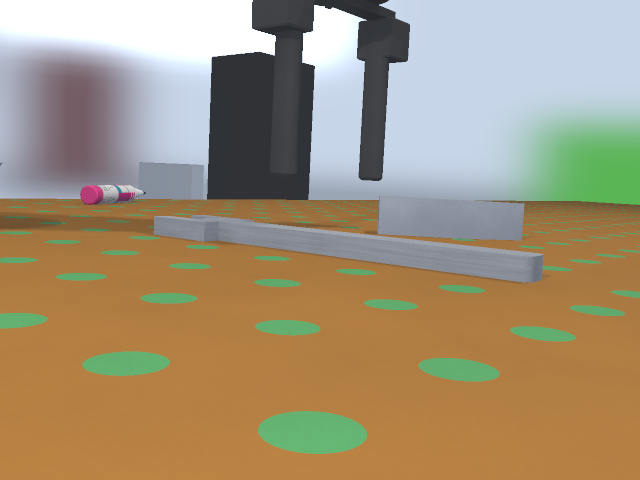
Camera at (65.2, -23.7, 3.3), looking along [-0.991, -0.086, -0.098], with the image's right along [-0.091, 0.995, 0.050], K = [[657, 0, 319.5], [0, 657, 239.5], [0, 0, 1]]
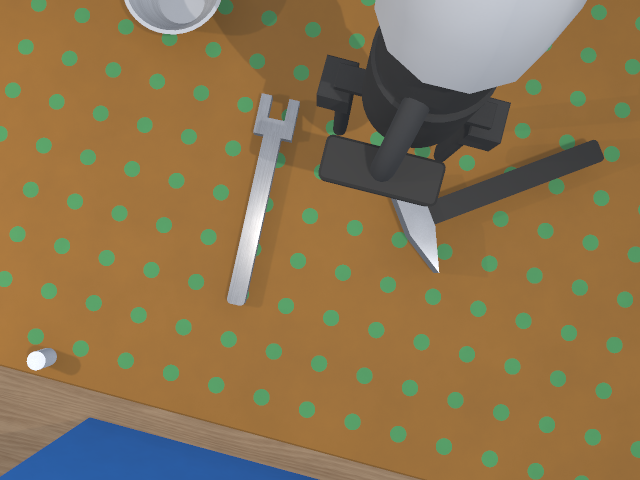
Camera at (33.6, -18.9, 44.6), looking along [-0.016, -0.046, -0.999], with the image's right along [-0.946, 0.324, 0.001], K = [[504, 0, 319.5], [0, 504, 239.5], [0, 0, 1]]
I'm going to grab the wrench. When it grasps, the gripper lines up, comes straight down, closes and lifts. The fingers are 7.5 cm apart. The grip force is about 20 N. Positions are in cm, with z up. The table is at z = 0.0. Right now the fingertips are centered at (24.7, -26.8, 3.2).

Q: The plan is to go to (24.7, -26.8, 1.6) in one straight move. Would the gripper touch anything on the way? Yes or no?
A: No
